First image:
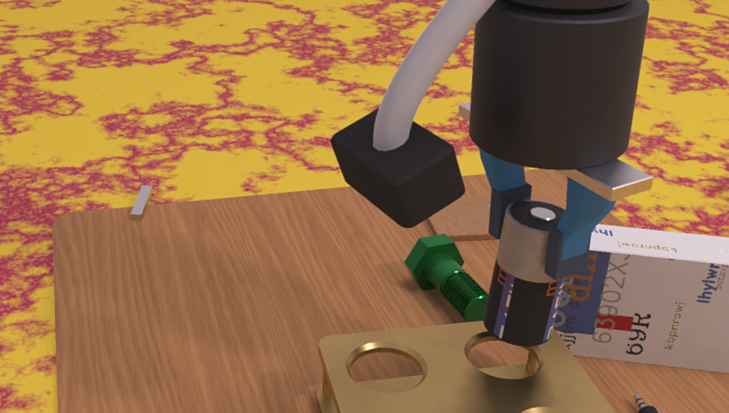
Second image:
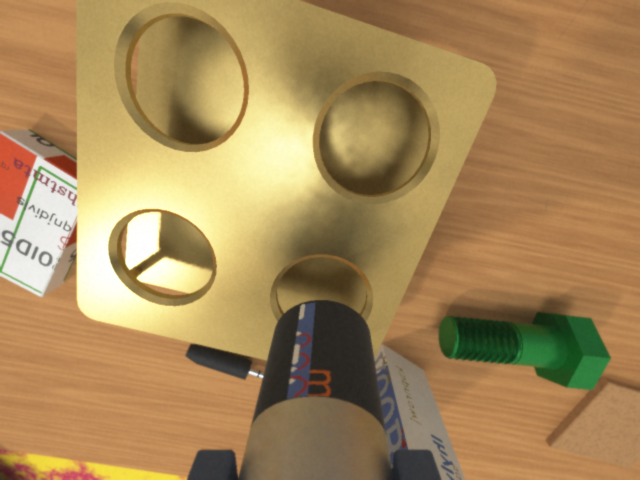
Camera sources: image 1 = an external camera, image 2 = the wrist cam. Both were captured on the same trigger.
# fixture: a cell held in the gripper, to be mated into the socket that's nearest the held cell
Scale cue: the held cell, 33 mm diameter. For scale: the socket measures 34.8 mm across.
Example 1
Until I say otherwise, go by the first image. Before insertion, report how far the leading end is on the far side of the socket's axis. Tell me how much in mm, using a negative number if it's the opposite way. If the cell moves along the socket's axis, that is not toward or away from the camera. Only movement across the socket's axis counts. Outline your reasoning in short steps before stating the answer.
The first image: leading end at (516, 326), socket at (504, 353)
The second image: leading end at (322, 338), socket at (321, 301)
Let g be the gap along the axis, d the offset away from the first image's camera, and s the offset to the right in the first image
s ≈ 4.1 mm
In the first image it looks 13.8 mm out along the axis: 0.81 g + 0.58 d = 13.8
In the second image it looks 0.5 mm across the axis (right is positive): 0.74 d - 0.67 s = 0.5
Solving: g = 13.9 mm, d = 4.4 mm
=> 4.4
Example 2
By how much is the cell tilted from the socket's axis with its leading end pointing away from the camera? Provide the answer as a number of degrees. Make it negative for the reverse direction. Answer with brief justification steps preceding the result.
If it were straight, the cell would be seen about 56° from end-on
It's seen about 58° from end-on
Its back end leans 58 - 56 = 2° farther from the camera, so its leading end points closer to the camera
=> -2
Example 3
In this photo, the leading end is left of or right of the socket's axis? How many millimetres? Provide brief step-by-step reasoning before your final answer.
Leading end at (516, 326), socket at (504, 353)
Gap along the axis ≈ 13.9 mm
Pushed straight in, it lands at (513, 350)
Its miss has a component of 8.5 px right
Scale that way ≈ 2.08 px/mm
Offset = 8.5 / 2.08 = 4.1 mm
=> 4.1 mm right
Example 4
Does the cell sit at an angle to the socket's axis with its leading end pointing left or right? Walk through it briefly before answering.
Leading end at (516, 326)
50 mm back along its center line: (537, 236)
If it were straight, that would be at (531, 236)
The difference has a component of 5.9 px right
At about 2.22 px/mm, that's 5.9 / 2.22 = 2.7 mm
Its back end leans asin(2.7 / 50) = 3° that way, so its leading end points left
=> Left
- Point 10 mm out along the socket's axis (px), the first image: (506, 337)
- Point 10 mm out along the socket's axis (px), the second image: (321, 317)
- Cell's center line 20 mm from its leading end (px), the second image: (320, 389)
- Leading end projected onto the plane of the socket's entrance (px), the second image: (322, 314)
